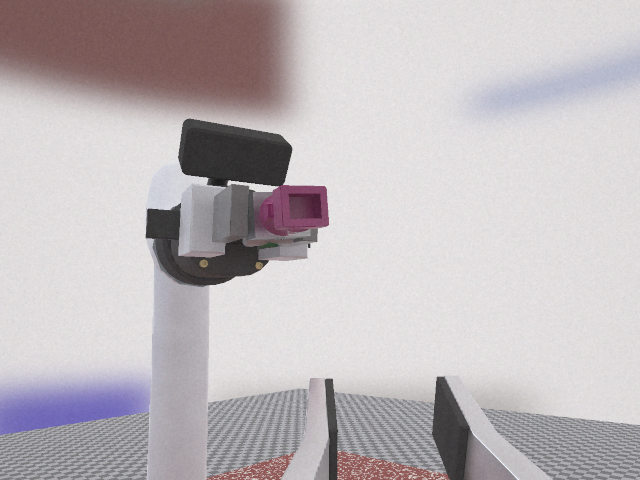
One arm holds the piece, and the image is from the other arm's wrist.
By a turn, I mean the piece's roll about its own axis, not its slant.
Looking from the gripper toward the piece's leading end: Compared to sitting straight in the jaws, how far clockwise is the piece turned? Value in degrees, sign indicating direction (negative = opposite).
6
